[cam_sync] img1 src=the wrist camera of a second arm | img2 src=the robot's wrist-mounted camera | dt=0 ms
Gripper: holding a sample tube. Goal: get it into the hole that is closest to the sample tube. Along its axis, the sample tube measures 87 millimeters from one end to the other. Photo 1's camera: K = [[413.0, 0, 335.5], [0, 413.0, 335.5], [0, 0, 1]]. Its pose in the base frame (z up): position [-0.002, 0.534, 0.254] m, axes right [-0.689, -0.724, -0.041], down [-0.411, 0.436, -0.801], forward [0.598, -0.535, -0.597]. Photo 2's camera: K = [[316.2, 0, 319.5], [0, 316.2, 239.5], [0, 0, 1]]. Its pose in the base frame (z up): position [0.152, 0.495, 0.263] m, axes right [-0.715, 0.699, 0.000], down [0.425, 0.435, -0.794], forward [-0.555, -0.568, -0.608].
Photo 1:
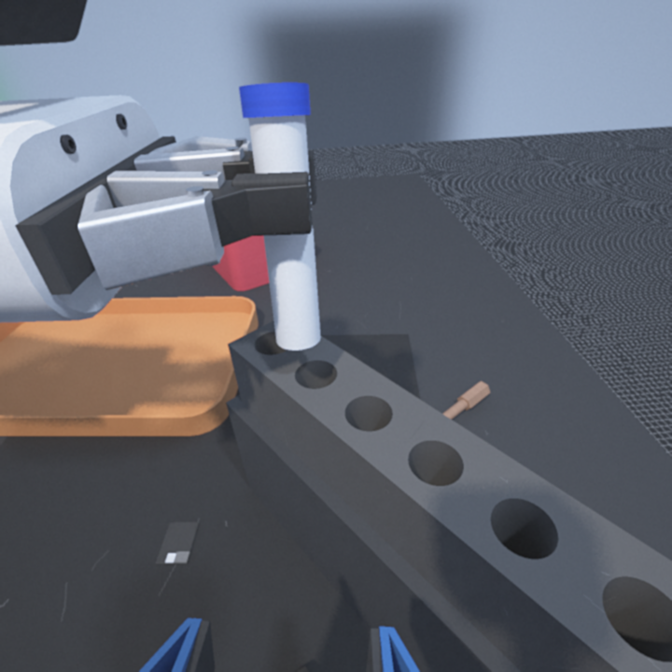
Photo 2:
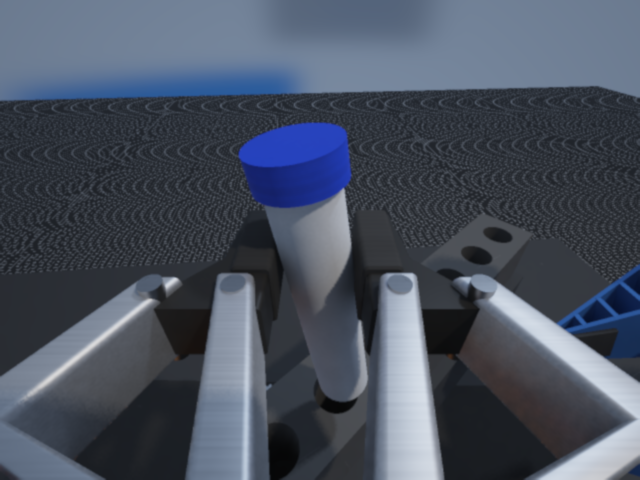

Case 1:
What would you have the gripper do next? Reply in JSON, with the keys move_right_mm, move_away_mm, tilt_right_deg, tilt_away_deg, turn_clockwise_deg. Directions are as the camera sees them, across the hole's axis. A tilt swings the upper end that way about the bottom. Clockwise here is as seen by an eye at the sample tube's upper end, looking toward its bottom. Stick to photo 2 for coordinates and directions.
{"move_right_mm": -2.4, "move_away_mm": 5.1, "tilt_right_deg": 9, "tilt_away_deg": 1, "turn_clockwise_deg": 0}
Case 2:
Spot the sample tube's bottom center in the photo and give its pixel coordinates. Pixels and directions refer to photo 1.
(298, 341)
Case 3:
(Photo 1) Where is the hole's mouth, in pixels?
(316, 374)
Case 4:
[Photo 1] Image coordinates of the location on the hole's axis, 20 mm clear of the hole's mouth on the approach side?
(312, 336)
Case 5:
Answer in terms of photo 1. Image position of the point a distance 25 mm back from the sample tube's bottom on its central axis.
(293, 281)
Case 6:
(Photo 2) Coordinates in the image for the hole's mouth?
(335, 390)
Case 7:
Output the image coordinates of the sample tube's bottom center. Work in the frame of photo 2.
(343, 378)
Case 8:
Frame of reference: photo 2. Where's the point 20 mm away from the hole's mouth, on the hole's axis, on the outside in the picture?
(337, 363)
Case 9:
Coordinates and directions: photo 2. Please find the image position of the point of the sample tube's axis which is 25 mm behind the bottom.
(334, 336)
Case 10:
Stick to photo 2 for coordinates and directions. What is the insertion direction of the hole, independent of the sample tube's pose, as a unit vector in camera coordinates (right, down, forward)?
[0.00, 0.79, 0.61]
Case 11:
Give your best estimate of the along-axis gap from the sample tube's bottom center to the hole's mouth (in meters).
0.0192
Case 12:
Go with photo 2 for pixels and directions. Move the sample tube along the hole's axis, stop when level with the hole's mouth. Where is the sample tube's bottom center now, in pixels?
(341, 403)
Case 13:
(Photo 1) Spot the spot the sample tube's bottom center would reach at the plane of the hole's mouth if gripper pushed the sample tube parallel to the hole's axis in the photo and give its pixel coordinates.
(303, 377)
